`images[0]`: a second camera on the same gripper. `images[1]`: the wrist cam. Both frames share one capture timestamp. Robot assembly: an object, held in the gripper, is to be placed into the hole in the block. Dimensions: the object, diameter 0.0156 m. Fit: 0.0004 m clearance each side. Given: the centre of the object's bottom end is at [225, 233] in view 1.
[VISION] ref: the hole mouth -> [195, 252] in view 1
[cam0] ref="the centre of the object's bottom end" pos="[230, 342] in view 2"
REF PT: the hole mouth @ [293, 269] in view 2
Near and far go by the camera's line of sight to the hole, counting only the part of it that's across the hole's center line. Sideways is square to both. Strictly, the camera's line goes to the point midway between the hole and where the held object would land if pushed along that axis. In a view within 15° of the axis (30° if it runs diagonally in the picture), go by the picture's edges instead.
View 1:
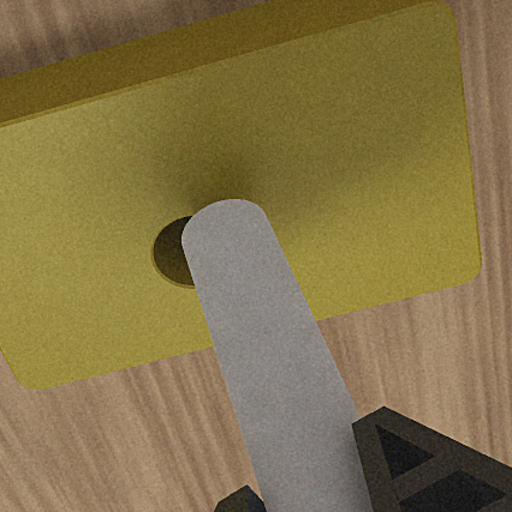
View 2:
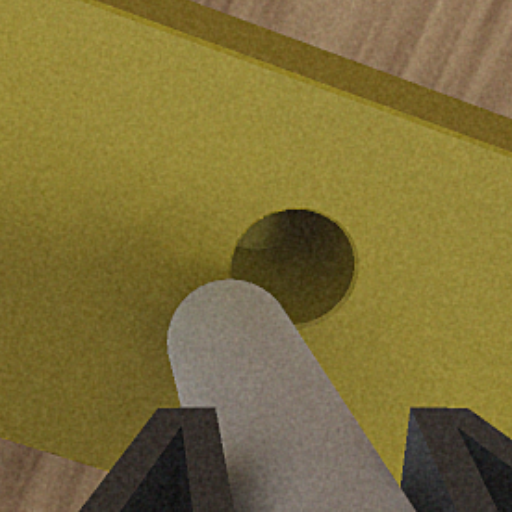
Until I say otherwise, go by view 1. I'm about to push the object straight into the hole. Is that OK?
No. Tilt the object's back end 9° left and 11° closer to the camera, pivoting on its tip. Shift the object 5.7 mm left and 9.4 mm farther from the camera. Then slide it straight in.
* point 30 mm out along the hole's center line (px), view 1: [208, 367]
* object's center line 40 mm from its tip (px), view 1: [305, 439]
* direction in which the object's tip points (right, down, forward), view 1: [-0.23, -0.60, 0.77]
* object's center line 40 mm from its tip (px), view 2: [290, 481]
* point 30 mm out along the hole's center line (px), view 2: [358, 404]
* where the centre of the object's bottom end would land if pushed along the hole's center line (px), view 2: [219, 308]
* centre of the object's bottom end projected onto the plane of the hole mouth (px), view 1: [220, 207]

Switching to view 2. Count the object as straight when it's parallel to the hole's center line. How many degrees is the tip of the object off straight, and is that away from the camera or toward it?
14°, away from the camera

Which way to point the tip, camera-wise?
Toward the camera.
